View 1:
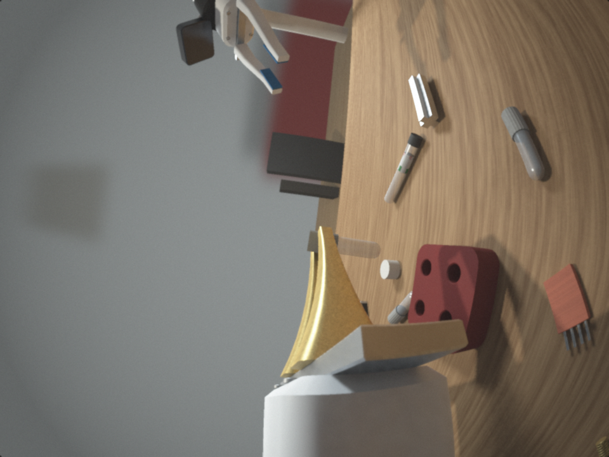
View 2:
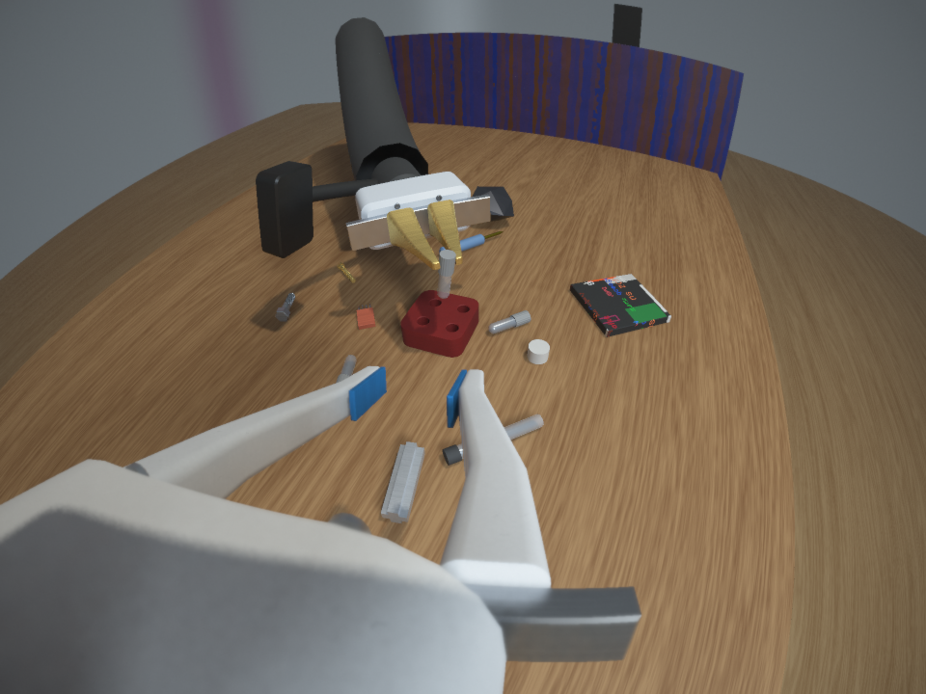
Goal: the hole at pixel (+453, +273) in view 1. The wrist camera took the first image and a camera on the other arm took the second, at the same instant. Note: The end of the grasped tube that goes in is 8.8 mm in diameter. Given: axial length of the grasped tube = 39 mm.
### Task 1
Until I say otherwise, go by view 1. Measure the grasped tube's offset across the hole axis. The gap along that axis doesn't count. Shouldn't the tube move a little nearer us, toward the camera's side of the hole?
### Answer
Yes
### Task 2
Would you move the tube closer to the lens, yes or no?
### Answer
Yes
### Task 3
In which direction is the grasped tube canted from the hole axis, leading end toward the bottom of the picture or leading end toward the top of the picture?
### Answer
down
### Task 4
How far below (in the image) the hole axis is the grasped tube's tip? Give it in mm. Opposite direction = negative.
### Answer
-8.8
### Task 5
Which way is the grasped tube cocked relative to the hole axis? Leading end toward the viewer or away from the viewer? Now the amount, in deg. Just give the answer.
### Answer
9 degrees toward
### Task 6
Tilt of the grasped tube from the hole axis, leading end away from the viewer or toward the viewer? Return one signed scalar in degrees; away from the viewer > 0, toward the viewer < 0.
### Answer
-9
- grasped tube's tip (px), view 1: (380, 251)
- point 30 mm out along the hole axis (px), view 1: (407, 271)
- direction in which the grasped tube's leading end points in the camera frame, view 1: [0.99, 0.15, -0.03]
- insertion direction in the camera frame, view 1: [0.98, 0.12, 0.13]
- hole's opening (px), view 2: (423, 320)
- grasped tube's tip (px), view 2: (442, 297)
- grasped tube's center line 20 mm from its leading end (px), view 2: (445, 275)
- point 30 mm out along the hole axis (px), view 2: (420, 290)
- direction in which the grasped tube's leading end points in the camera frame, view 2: [-0.10, 0.65, 0.75]
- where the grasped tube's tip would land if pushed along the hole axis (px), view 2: (444, 332)
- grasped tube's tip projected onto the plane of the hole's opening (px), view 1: (430, 255)
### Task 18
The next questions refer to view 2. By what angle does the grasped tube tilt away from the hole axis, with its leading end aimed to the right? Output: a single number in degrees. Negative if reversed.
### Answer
-7
